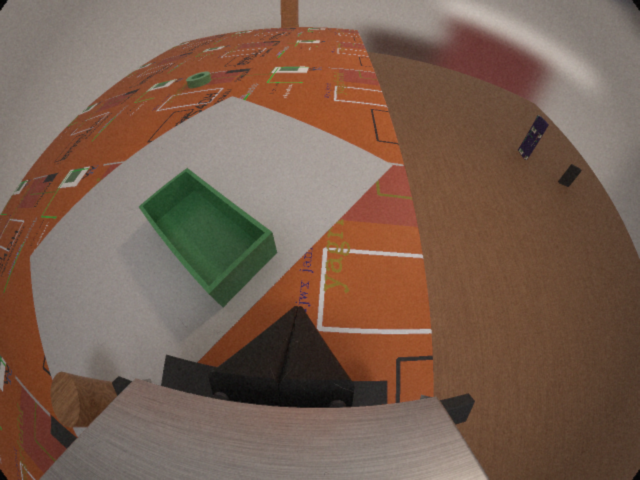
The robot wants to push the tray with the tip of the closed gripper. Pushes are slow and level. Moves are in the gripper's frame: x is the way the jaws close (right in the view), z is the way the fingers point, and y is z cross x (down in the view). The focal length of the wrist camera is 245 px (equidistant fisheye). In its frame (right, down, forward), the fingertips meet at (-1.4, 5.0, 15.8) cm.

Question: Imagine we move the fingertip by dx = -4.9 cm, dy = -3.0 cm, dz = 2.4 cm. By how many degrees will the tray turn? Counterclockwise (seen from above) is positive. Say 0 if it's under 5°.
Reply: 0
